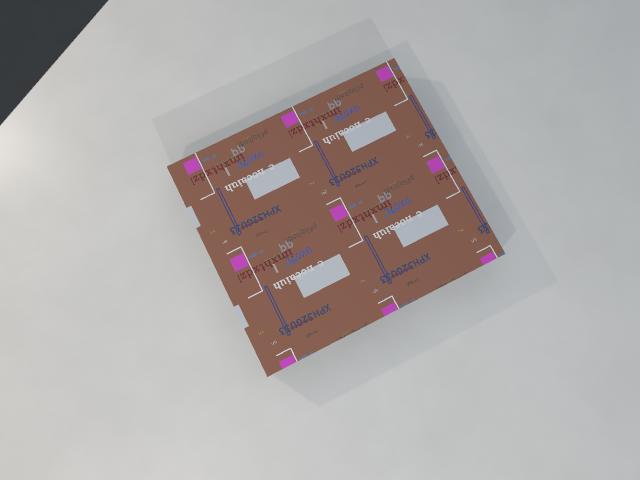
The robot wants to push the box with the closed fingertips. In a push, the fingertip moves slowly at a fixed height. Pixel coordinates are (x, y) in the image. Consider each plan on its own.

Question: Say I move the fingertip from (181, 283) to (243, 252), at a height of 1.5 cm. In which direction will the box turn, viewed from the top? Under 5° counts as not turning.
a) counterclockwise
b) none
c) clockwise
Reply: b

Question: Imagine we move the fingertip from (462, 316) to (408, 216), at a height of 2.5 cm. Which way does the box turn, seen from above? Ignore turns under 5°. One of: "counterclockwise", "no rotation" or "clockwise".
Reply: counterclockwise

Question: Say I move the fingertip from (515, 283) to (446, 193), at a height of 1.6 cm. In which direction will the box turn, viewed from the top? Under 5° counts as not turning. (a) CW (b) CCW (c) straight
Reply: b

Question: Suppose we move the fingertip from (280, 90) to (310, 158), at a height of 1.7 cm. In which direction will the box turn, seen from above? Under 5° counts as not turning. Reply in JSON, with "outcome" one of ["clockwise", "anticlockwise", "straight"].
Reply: {"outcome": "straight"}

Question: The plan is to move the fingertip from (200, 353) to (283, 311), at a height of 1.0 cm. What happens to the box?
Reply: It slides, and turns counterclockwise by about 5° (seen from above).

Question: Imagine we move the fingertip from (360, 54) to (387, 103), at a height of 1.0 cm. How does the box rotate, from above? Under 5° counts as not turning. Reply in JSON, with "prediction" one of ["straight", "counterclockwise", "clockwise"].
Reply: {"prediction": "clockwise"}

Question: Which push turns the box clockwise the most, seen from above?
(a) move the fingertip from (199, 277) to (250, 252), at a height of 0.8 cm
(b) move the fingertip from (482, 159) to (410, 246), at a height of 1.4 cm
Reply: (b)

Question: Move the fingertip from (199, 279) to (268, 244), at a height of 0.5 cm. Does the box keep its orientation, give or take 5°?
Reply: Yes.

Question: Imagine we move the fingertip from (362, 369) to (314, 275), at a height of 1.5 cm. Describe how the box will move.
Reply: It slides, and turns clockwise by about 15° (seen from above).

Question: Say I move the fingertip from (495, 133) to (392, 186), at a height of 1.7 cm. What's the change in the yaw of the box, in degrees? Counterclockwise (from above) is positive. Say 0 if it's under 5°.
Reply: 0
